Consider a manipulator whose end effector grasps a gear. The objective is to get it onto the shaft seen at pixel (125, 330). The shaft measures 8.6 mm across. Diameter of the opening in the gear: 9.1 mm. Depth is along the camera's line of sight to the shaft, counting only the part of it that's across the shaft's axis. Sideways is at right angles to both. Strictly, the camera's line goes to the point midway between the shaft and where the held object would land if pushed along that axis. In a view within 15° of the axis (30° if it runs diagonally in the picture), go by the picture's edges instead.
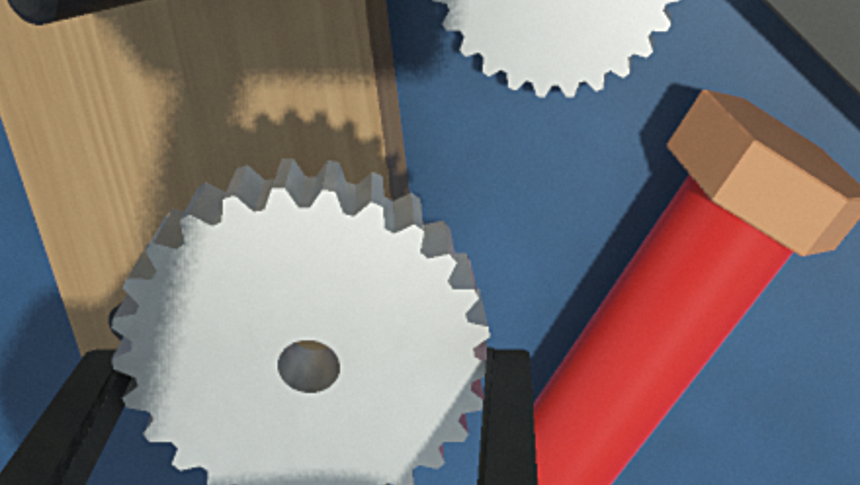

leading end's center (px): x=314, y=325
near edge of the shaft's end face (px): x=133, y=322
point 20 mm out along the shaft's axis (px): x=62, y=381
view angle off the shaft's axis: 41°
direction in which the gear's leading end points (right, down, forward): [-0.15, -0.51, 0.85]
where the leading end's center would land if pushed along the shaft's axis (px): x=343, y=289
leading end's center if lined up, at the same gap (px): x=81, y=366
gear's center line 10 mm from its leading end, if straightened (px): x=292, y=353
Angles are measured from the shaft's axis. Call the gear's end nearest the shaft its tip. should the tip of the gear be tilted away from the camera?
no
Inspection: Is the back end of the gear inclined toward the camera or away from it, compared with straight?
The back end is inclined 11° toward the camera.
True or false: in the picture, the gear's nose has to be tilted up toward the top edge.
False
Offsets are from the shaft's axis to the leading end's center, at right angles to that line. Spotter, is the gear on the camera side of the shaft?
Yes
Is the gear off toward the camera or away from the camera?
toward the camera
